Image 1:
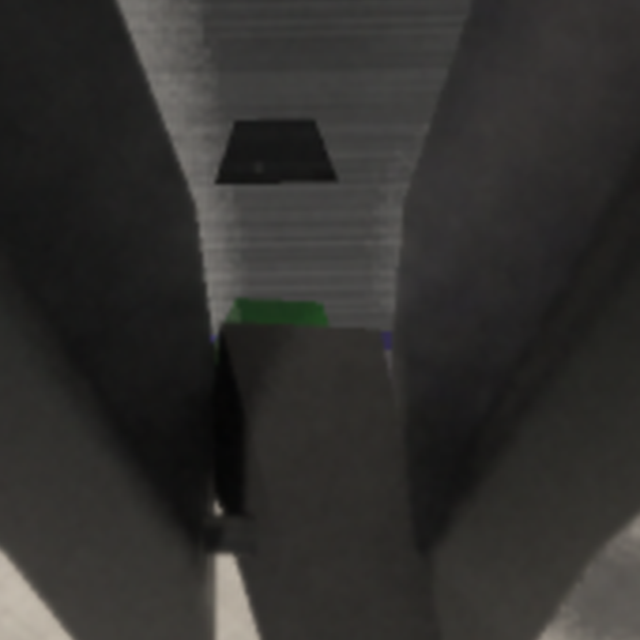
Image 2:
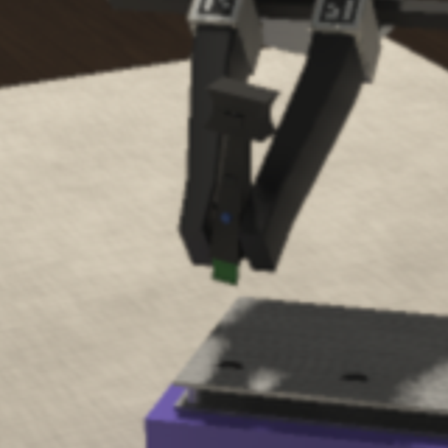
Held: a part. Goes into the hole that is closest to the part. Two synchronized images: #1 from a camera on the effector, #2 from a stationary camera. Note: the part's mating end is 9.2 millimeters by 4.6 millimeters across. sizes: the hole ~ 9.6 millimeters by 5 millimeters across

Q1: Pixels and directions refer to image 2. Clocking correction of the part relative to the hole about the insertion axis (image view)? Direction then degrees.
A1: CCW 8 deg
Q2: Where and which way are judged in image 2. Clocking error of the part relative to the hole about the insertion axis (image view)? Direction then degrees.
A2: CW 8 deg
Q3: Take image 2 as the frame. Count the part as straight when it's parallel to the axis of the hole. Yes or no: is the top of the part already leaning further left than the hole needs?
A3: no
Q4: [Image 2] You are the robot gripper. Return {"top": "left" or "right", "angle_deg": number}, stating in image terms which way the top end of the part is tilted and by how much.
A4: {"top": "right", "angle_deg": 7}
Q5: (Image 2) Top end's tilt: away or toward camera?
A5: toward
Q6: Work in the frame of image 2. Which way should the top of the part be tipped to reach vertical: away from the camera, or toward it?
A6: away
